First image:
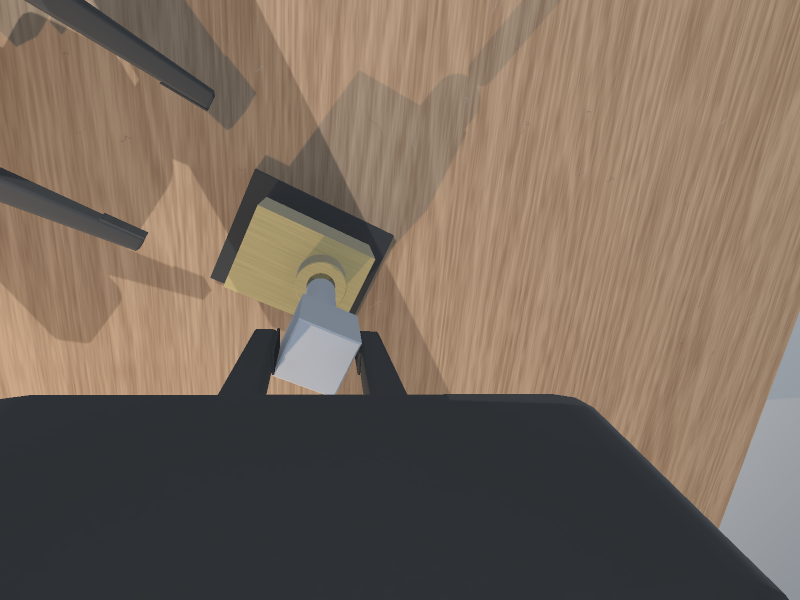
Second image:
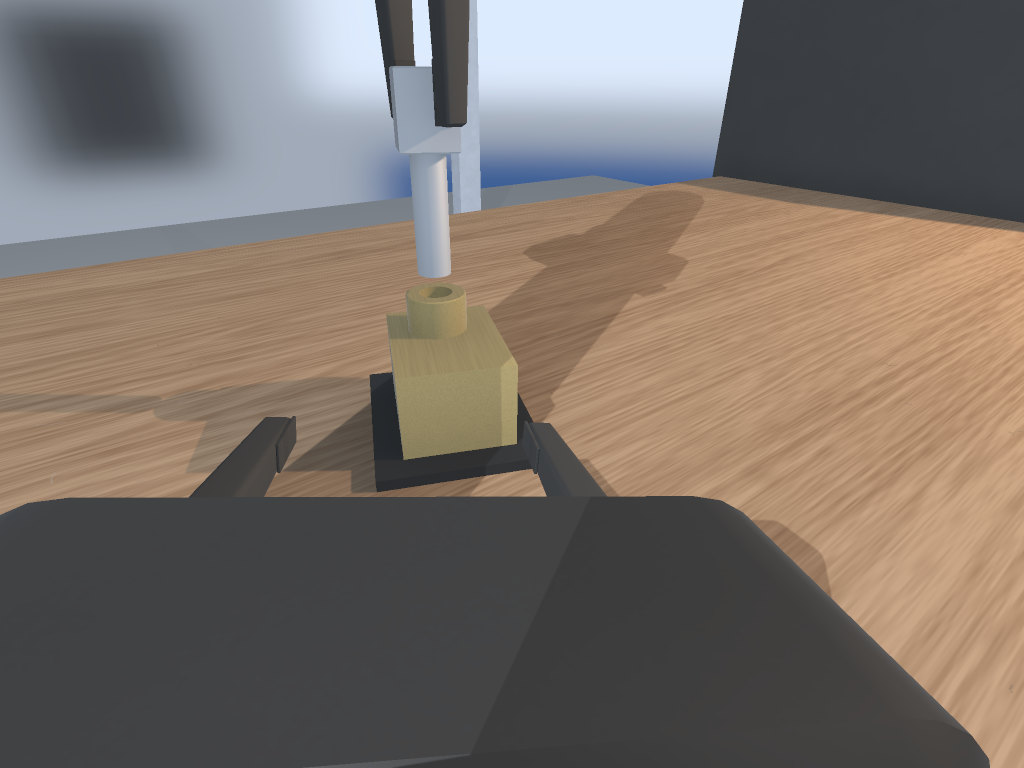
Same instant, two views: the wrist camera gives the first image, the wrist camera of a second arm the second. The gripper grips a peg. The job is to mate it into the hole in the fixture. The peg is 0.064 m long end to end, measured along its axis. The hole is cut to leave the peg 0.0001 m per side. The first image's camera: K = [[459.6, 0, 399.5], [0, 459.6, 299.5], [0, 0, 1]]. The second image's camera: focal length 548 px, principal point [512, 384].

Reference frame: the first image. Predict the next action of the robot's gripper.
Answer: It's lined up and straight, so slide it straight in.
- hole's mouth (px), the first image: [320, 286]
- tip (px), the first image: [320, 292]
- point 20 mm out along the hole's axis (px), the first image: [320, 301]
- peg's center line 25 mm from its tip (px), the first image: [319, 312]
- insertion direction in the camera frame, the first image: [-0.15, -0.32, 0.94]
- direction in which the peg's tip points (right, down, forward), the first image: [-0.15, -0.32, 0.94]
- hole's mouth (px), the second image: [435, 292]
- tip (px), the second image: [434, 272]
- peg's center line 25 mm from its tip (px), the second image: [430, 200]
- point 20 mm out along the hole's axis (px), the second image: [432, 237]
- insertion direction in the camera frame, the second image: [-0.01, 0.87, 0.49]
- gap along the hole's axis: 7.4 mm
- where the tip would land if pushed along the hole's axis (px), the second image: [435, 292]
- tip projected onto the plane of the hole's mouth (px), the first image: [320, 286]
